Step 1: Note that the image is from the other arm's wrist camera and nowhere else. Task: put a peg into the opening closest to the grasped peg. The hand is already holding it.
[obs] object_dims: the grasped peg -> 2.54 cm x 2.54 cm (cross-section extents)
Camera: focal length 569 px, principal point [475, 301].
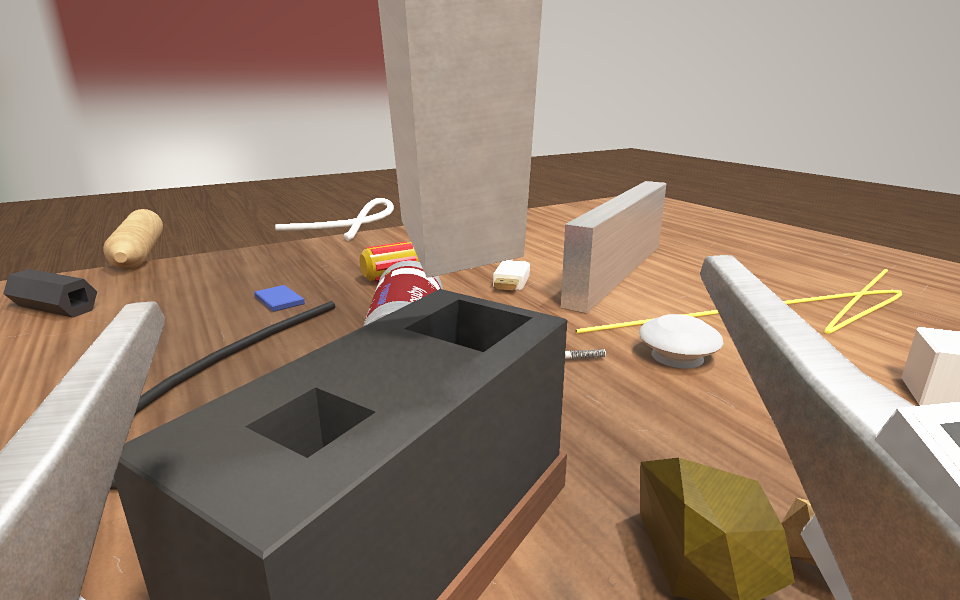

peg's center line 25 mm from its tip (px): [458, 153]
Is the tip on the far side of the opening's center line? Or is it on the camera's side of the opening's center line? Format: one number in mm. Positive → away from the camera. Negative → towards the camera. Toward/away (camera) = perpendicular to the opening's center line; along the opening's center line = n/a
-5
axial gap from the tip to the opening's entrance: 26 mm
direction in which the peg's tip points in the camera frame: [0.00, 0.73, 0.68]
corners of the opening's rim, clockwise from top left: [403, 328], [458, 299], [533, 317], [483, 352]
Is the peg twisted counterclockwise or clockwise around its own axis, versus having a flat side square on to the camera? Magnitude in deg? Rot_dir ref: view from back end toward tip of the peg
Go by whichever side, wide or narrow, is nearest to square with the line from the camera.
17° counterclockwise
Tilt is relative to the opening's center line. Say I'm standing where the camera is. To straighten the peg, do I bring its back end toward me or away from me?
Away
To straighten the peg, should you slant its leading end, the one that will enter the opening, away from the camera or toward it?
toward
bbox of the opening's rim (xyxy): [403, 299, 533, 352]
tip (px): [460, 240]
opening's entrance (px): [469, 323]
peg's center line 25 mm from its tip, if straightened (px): [459, 142]
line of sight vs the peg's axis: 53°
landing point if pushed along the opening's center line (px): [461, 329]
